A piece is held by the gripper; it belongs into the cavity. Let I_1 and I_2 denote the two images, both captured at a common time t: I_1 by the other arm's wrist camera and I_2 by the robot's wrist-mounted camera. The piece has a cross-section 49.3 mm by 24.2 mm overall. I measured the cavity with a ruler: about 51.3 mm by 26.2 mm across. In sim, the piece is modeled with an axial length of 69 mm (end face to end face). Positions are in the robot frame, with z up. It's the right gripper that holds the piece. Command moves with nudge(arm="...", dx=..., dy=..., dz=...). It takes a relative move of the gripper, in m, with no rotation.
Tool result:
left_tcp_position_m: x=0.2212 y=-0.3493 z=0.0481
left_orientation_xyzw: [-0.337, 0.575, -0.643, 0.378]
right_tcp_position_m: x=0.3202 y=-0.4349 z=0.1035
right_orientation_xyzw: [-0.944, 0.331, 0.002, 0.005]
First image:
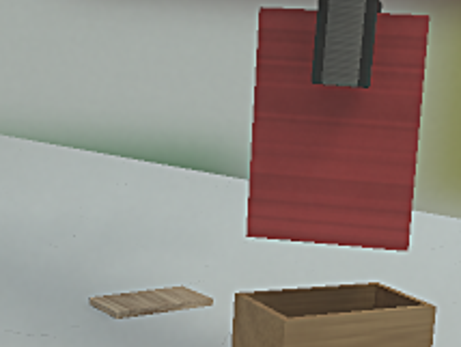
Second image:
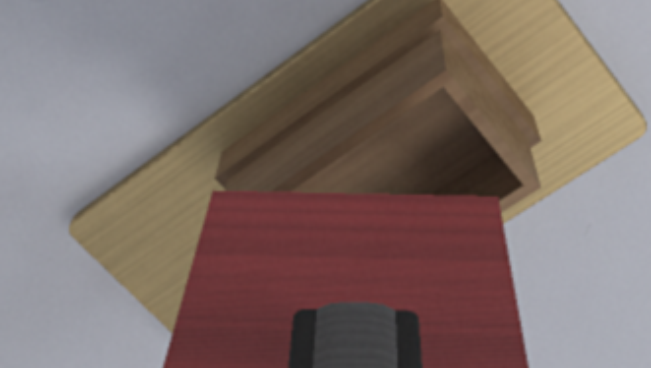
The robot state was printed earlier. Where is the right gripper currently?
x=0.3202 y=-0.4349 z=0.1035
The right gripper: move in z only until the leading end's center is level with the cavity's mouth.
nudge(arm="right", dx=0.0000, dy=0.0000, dz=-0.0194)
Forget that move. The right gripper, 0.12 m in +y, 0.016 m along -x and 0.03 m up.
nudge(arm="right", dx=-0.0160, dy=0.1200, dz=0.0300)
